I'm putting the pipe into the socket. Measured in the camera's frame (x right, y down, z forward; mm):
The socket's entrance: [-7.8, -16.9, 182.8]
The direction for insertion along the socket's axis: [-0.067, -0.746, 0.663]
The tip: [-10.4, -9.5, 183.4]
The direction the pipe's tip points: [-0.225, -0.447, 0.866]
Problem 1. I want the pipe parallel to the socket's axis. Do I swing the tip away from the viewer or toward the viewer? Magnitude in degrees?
20.8° toward

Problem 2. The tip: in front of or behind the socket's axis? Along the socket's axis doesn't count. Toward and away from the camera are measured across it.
behind

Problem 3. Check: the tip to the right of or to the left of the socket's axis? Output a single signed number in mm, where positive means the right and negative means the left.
-2.9

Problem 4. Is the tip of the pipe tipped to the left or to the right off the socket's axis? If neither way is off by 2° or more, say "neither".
left
